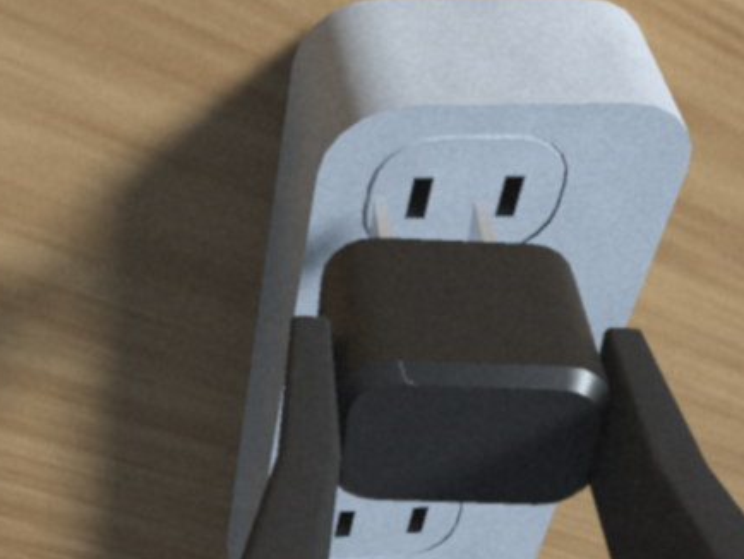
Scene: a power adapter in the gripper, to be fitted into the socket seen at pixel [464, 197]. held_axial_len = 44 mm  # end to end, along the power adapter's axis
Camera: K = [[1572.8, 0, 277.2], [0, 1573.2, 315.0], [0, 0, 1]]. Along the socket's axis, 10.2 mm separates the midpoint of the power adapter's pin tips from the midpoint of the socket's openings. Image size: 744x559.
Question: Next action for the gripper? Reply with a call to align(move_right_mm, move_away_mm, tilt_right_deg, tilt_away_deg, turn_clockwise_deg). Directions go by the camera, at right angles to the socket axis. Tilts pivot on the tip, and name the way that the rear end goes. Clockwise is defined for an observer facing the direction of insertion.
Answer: align(5.5, 8.9, 3, 13, 1)
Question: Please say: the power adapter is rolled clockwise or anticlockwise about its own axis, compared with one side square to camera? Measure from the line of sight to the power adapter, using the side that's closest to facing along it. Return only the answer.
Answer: clockwise
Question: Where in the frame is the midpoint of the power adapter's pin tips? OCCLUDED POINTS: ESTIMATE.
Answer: (426, 218)
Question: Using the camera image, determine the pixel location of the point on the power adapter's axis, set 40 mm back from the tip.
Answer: (464, 418)
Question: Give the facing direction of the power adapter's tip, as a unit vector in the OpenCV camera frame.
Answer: [-0.02, -0.59, 0.81]
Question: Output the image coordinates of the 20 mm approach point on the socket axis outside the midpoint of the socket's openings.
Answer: (498, 305)
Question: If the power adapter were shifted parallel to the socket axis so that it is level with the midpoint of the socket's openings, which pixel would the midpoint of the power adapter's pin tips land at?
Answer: (411, 164)
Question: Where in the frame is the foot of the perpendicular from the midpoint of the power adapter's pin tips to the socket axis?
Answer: (481, 250)
